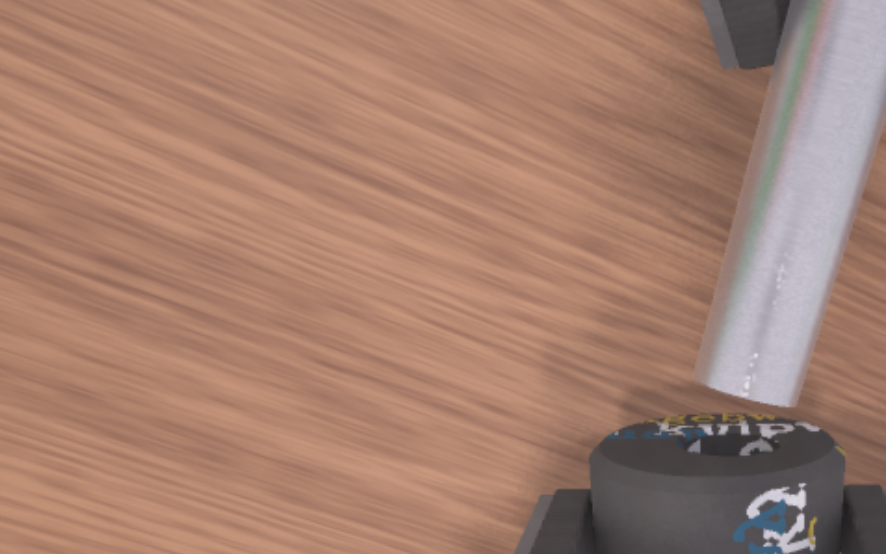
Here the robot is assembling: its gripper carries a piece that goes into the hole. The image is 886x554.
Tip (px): [744, 390]
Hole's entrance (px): [730, 440]
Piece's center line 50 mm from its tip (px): [833, 80]
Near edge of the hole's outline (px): [730, 454]
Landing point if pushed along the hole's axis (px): [744, 467]
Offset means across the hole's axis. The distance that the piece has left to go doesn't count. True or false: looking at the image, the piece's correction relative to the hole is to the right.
False
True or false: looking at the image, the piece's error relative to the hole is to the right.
True
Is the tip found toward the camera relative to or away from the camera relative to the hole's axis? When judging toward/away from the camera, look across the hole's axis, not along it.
Toward
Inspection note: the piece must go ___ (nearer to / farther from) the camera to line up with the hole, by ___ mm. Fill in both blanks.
Farther from, 19.2 mm
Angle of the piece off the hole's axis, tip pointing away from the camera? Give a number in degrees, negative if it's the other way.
-4
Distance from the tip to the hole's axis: 19.4 mm
